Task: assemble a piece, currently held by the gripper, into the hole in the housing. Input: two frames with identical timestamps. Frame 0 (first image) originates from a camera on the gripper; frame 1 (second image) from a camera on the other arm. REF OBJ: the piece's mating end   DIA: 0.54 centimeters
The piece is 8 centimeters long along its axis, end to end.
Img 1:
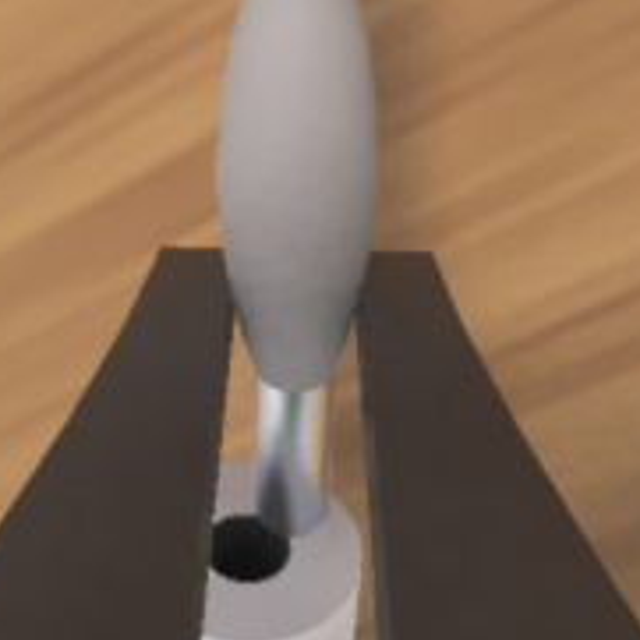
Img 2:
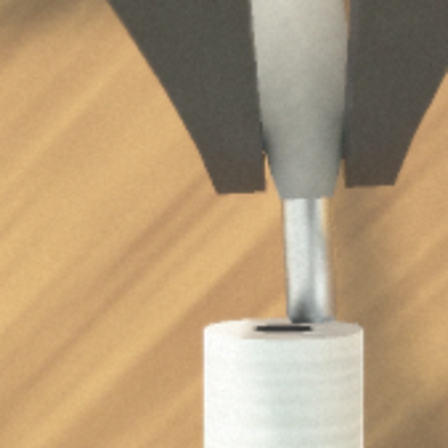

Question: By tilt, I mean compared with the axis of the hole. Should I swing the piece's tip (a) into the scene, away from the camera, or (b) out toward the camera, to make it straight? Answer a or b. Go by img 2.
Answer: a
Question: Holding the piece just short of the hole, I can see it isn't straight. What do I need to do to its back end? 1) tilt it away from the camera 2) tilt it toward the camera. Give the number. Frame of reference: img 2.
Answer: 2
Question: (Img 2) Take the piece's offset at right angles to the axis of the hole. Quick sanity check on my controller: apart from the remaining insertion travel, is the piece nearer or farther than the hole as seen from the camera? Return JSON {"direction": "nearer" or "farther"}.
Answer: {"direction": "farther"}
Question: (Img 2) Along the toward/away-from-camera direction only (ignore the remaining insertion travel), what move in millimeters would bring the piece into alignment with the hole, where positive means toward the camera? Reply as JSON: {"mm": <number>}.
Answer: {"mm": 3}
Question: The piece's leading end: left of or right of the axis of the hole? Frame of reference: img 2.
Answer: right
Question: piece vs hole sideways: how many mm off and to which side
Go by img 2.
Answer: 3 mm, right
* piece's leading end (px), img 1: [291, 512]
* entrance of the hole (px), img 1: [246, 547]
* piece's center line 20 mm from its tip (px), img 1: [296, 269]
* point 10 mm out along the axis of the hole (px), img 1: [255, 433]
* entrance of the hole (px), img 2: [283, 328]
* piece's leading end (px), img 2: [313, 321]
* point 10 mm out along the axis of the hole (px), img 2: [283, 227]
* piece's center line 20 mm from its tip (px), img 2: [302, 123]
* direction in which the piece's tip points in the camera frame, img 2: [0.05, 1.00, -0.03]
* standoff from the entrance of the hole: 0 mm
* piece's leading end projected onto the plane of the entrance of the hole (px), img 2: [313, 324]
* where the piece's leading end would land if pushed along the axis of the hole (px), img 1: [291, 515]
